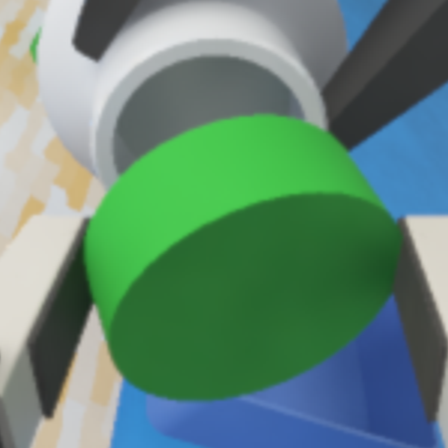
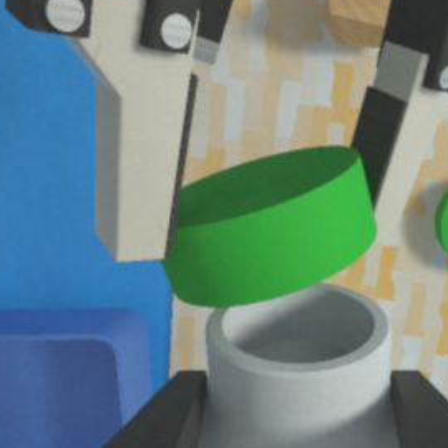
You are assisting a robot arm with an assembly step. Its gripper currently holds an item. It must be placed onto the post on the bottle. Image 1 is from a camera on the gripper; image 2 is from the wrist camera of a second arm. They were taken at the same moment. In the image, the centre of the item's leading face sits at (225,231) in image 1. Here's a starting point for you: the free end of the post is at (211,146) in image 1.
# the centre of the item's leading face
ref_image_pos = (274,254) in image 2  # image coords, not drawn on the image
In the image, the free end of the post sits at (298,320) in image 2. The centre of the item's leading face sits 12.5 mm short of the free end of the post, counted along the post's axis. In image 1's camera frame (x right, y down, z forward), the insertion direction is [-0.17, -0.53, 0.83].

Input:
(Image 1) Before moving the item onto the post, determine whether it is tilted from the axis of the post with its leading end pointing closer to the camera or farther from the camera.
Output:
closer
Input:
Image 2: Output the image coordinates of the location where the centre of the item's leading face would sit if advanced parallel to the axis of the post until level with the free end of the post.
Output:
(275,305)
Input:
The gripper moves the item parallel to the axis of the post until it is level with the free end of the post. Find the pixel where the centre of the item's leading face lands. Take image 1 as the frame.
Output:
(216,188)
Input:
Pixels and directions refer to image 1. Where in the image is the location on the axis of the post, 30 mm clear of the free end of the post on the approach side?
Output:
(235,260)
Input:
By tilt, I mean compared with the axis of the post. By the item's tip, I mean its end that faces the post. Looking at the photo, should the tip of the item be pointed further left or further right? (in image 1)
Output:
It should be pointed further right.
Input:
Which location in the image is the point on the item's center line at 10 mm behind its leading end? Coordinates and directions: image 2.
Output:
(260,211)
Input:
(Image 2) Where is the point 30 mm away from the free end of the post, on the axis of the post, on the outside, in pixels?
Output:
(298,184)
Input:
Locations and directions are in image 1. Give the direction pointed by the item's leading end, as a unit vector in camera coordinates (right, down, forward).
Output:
[-0.37, -0.65, 0.67]
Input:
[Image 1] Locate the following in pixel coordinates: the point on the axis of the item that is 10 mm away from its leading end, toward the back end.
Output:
(248,278)
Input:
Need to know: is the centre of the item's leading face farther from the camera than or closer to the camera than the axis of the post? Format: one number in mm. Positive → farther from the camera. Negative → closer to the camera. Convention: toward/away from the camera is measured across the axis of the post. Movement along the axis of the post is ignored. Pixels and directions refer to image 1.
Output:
8.3
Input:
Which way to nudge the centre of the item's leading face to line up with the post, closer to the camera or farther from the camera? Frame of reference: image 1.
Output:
closer
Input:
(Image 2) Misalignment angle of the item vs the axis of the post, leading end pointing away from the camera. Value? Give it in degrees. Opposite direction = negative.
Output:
-2
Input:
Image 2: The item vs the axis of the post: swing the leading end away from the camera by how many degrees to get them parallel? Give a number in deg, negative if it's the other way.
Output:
2
